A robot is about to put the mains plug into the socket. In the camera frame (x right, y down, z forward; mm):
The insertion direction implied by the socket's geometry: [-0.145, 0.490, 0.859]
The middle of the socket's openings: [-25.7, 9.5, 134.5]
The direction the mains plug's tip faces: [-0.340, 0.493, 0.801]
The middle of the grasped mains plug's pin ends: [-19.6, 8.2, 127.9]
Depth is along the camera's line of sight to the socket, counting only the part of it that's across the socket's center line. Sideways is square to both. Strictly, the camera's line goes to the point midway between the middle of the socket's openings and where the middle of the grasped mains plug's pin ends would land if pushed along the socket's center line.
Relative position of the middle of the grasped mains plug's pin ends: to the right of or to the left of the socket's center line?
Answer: Right

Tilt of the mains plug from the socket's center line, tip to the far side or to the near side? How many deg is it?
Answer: Near side, 1°

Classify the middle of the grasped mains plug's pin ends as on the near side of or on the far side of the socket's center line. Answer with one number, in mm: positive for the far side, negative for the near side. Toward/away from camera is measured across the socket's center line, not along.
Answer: -3

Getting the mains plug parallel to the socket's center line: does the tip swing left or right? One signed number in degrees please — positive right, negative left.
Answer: 12
